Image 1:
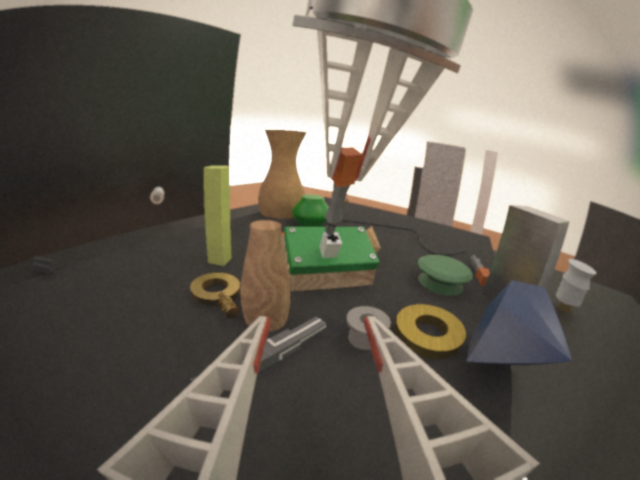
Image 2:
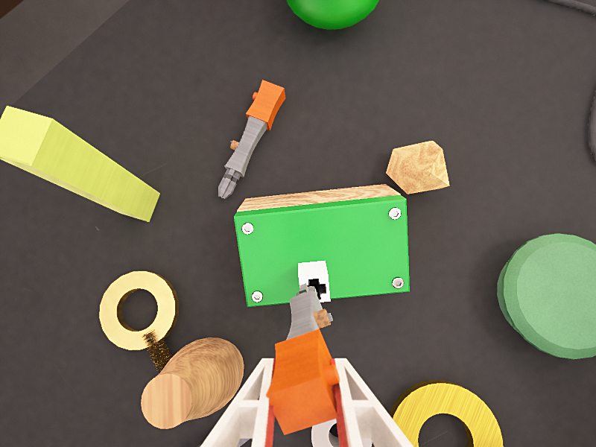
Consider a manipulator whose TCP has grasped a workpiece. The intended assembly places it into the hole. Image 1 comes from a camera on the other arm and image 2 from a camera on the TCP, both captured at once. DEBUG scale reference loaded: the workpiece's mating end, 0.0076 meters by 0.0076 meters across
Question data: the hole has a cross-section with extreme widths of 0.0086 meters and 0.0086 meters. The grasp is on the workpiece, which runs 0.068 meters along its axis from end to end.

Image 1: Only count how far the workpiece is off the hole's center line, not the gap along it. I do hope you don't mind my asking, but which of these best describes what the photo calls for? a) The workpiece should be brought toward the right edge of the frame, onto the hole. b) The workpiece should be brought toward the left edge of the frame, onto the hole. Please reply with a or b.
a

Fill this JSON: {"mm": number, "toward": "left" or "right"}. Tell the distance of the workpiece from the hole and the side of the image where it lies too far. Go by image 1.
{"mm": 3.5, "toward": "left"}

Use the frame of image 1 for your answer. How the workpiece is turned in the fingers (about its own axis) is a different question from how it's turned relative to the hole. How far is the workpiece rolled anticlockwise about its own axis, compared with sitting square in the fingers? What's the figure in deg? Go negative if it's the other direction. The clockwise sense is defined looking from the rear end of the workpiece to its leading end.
+22

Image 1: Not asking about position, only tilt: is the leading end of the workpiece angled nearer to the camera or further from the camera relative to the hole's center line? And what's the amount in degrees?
Nearer, 1°

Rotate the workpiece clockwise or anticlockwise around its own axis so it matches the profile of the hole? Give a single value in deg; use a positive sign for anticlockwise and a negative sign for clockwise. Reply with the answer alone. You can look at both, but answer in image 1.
-16
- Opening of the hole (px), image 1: (332, 237)
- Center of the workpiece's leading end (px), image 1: (329, 233)
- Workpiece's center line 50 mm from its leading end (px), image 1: (343, 176)
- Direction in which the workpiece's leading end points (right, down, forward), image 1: [-0.14, 0.72, 0.68]
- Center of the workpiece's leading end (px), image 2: (306, 288)
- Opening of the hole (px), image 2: (314, 289)
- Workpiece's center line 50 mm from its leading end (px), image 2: (303, 360)
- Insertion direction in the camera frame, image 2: [0.00, -0.24, 0.97]
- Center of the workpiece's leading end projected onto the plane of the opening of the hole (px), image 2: (306, 286)
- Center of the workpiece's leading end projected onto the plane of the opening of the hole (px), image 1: (328, 236)

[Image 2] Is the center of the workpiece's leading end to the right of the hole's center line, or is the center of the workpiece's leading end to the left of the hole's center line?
Left

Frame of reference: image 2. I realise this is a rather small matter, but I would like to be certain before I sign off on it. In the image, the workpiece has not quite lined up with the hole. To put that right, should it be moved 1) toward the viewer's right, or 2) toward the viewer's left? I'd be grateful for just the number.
1
